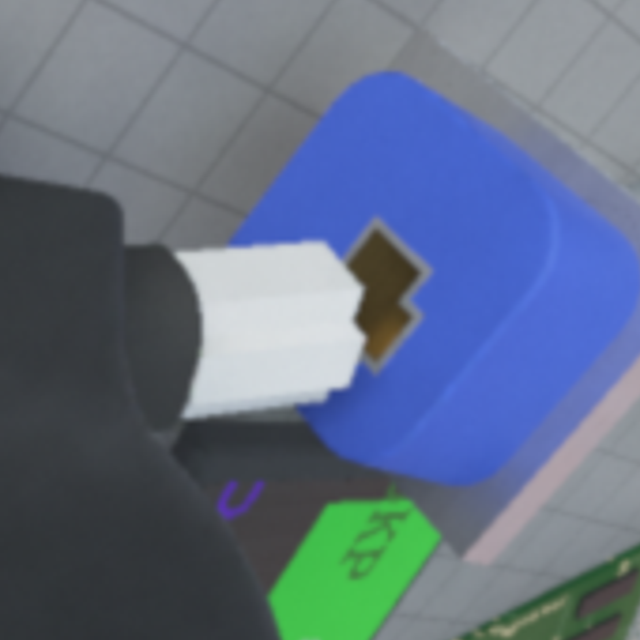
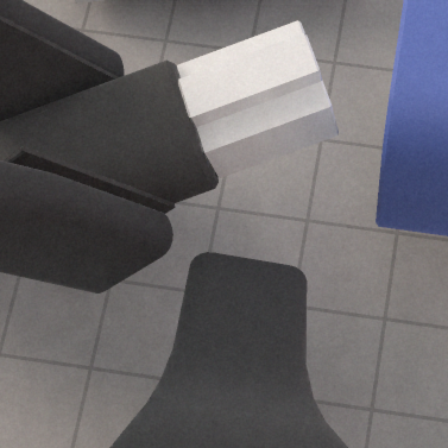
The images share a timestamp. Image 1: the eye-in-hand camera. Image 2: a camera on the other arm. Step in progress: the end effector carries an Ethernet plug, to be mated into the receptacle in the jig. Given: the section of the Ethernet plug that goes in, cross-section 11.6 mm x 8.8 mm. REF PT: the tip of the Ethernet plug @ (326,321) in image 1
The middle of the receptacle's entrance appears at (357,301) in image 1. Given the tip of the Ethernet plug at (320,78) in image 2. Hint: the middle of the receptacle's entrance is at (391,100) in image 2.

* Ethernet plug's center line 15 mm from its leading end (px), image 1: (165,337)
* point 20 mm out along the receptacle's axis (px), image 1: (217,246)
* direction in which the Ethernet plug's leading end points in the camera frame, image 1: [0.90, -0.09, 0.44]
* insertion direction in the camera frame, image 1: [0.66, 0.21, 0.73]
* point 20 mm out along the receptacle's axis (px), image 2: (224,78)
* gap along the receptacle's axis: 8.3 mm
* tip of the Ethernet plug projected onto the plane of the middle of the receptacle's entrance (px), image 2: (392,87)
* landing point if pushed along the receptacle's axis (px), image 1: (380,341)
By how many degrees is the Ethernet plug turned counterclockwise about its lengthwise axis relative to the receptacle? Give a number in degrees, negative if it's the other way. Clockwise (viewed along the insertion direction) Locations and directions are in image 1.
0.0
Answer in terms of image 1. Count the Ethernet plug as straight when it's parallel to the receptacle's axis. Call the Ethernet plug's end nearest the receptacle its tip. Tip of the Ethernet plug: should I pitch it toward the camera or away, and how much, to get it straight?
Away, 17.2°
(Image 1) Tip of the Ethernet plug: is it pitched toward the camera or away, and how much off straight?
Toward, 17.2°
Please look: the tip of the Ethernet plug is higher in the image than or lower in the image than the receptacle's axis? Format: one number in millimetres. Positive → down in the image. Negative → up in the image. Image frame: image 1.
2.6
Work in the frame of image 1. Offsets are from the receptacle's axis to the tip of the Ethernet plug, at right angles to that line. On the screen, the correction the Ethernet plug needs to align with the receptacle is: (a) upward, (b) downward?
(a) upward
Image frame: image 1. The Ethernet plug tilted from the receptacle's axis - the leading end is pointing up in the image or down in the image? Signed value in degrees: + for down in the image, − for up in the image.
-22.1
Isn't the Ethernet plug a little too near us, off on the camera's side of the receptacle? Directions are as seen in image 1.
Yes
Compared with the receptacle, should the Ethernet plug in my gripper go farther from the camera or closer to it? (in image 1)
It should go farther from the camera.
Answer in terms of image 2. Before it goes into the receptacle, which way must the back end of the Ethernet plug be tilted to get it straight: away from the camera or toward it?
The back end must be tilted 8.3° away from the camera.
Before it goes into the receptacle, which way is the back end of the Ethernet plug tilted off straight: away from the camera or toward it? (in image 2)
The back end is tilted 8.3° toward the camera.
